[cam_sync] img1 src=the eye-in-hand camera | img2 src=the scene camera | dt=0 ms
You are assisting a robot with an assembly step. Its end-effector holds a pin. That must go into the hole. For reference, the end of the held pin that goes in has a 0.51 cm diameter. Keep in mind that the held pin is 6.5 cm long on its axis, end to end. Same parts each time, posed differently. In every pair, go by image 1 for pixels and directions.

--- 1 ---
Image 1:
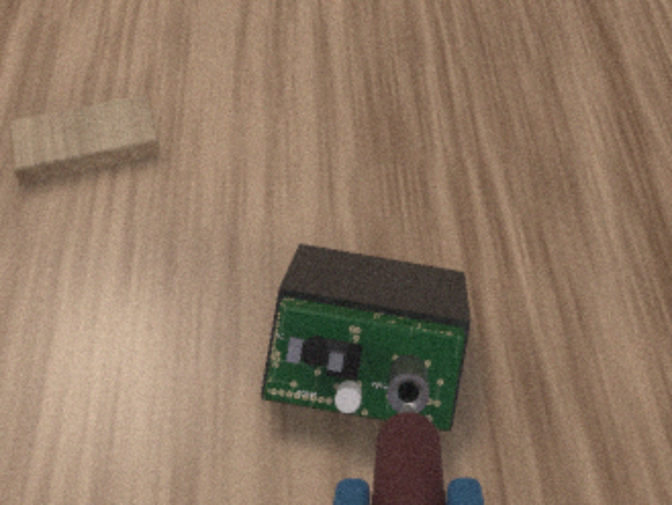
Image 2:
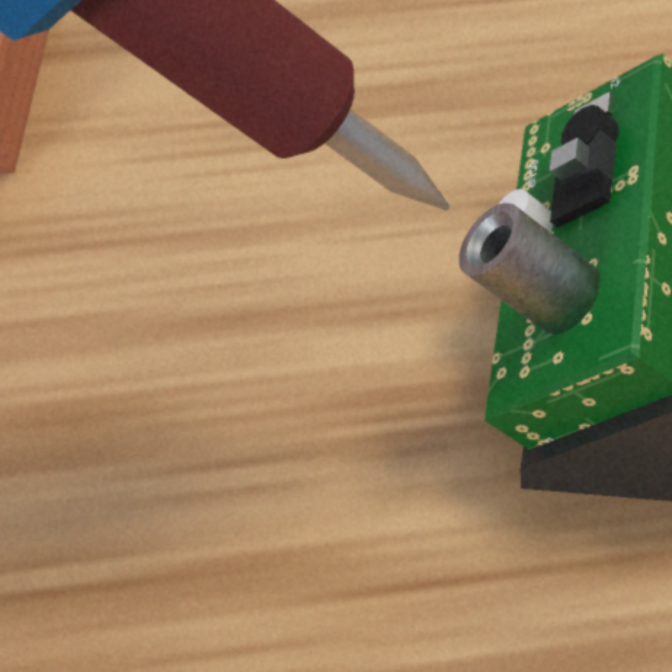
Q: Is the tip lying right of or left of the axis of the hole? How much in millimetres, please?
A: 0 mm
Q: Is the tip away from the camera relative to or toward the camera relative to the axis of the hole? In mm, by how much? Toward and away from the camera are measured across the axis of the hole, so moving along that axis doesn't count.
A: 0 mm
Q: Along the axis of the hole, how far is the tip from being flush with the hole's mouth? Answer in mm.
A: 7 mm

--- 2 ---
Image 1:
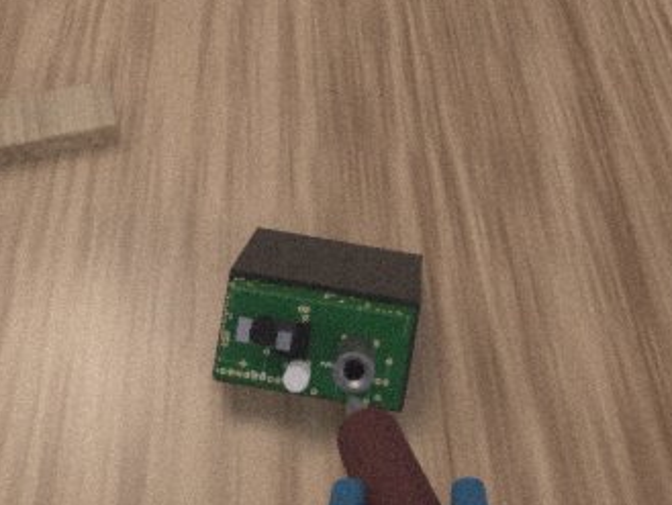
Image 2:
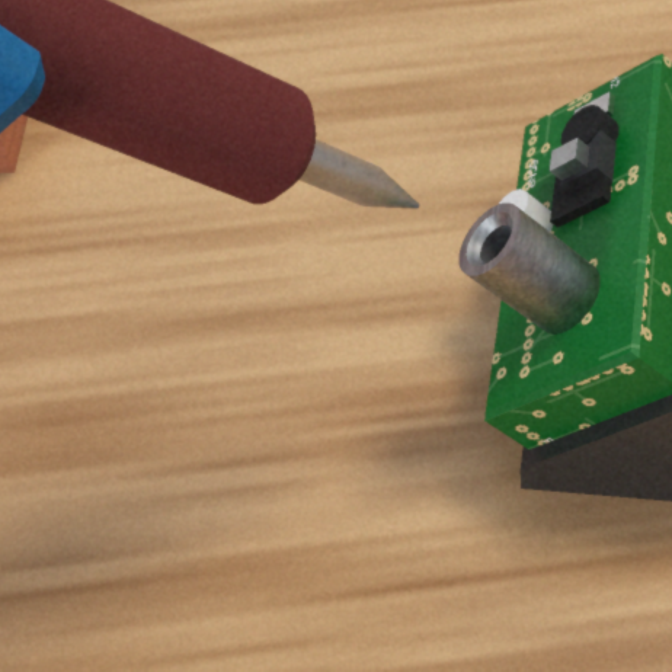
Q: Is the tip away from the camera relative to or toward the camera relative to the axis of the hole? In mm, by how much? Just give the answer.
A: Away, 2 mm
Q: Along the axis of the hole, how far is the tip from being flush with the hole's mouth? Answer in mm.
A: 10 mm

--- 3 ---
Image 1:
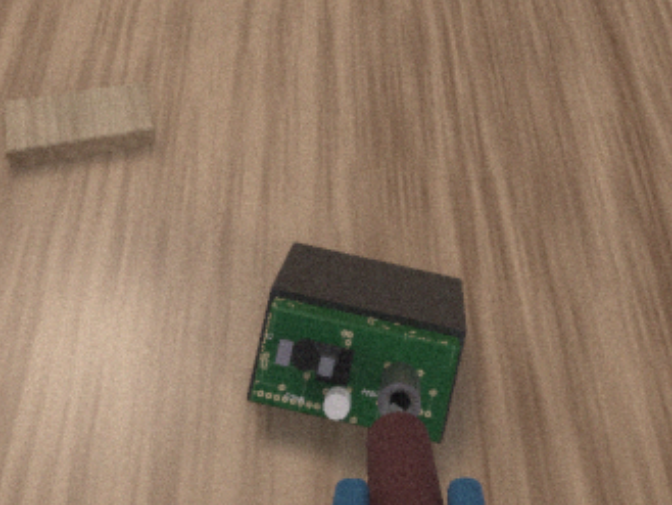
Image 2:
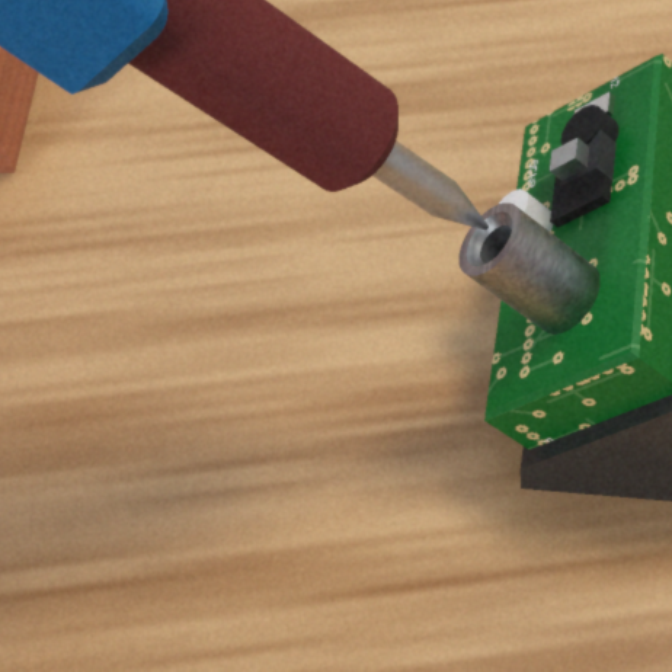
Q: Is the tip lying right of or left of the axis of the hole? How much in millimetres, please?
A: Left, 2 mm
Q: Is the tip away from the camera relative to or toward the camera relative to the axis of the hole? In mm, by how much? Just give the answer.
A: 0 mm
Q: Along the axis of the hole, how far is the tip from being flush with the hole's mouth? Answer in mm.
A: 1 mm

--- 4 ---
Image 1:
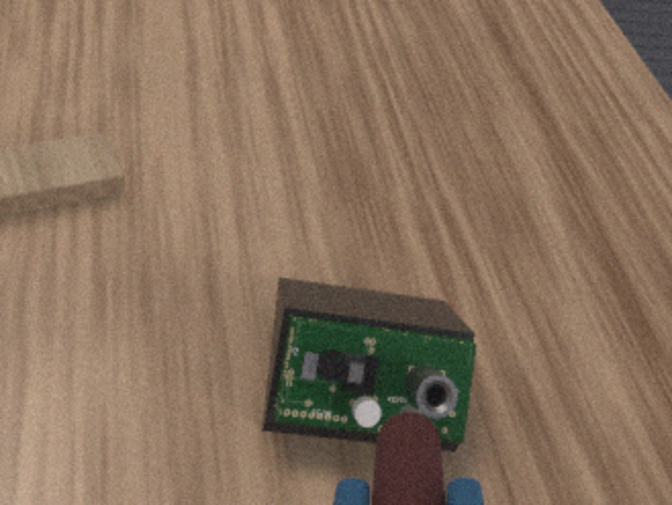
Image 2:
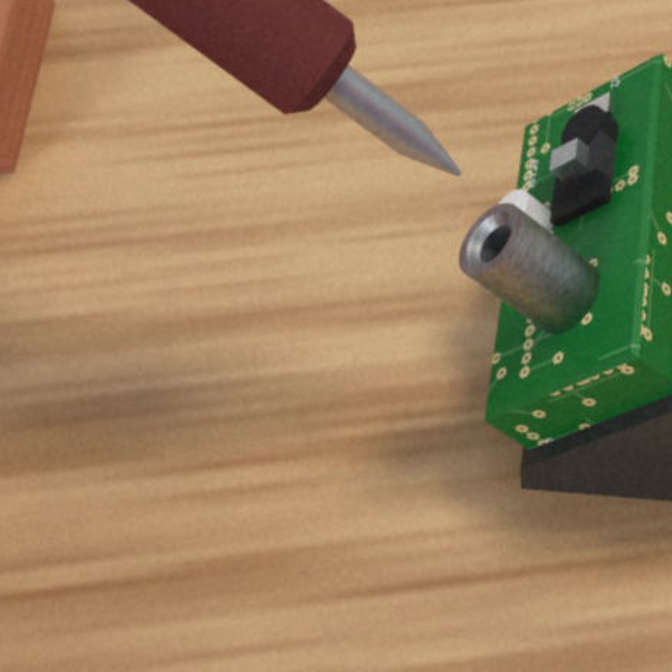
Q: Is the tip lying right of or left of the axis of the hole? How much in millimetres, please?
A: Left, 8 mm
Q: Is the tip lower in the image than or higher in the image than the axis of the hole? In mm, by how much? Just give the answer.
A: Lower, 1 mm
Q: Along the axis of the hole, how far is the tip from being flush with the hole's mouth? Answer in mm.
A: 5 mm
